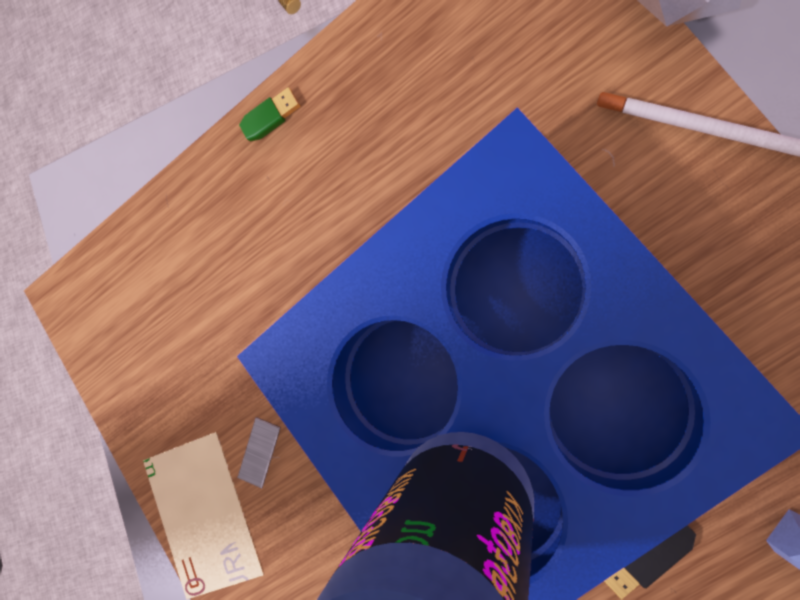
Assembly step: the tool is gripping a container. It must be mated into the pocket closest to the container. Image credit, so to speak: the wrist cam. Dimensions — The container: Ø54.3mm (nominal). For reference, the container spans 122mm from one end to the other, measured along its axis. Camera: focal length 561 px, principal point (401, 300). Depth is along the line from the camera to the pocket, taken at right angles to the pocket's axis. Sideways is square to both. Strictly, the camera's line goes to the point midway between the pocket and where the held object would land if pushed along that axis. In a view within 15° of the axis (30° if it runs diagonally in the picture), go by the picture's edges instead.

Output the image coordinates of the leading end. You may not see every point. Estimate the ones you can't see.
(465, 495)

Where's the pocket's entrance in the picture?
(491, 515)

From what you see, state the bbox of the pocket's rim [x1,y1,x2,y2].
[423, 445, 562, 585]

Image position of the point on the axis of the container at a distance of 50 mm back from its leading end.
(443, 562)

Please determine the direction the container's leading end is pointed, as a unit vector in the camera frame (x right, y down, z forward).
[0.26, -0.10, 0.96]

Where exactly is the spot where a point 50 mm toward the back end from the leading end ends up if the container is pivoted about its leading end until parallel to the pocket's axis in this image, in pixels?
(443, 543)

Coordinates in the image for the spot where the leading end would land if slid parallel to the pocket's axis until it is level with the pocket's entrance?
(468, 489)

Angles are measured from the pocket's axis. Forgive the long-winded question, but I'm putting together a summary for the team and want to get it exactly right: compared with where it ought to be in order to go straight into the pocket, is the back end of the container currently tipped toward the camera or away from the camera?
Away

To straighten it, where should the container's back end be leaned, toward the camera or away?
It should be leaned toward the camera.

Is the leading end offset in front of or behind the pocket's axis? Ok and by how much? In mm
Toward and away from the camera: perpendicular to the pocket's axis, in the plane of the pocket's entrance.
in front, 6.1 mm

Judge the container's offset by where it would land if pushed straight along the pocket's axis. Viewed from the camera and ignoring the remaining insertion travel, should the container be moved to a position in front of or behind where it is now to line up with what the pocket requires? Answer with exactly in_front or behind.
behind

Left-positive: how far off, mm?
12.2 mm
